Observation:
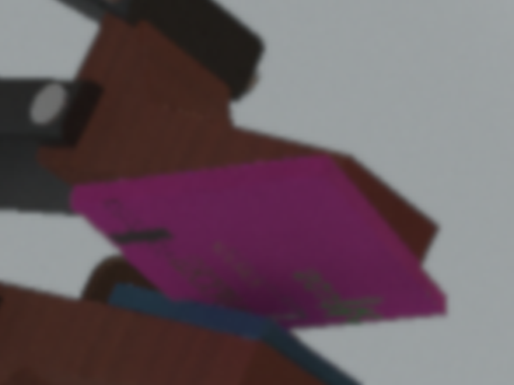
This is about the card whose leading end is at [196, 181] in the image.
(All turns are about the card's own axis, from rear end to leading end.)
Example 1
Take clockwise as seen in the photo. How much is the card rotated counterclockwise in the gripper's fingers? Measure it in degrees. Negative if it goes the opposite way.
24
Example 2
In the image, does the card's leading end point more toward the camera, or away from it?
toward
